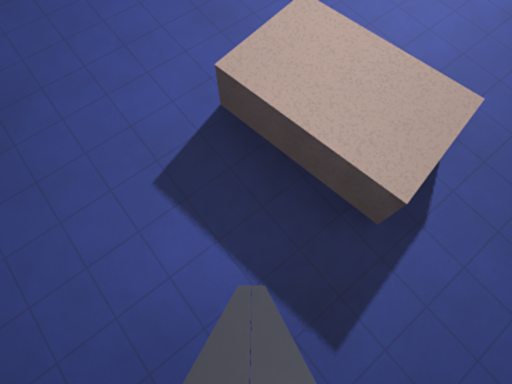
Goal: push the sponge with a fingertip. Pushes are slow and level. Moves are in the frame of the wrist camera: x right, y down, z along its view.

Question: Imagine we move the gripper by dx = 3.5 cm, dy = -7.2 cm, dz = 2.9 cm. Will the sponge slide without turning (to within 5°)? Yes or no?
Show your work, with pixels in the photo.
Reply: The push goes from (251, 292) to (326, 120).
In the photo, it goes mostly up.
The center of mass is at (338, 101). Projected to the push's height, it's at (340, 96).
The push's line passes through the center of mass.
Pushing up, through the center of mass, slides it with almost no turn.
Answer: Yes
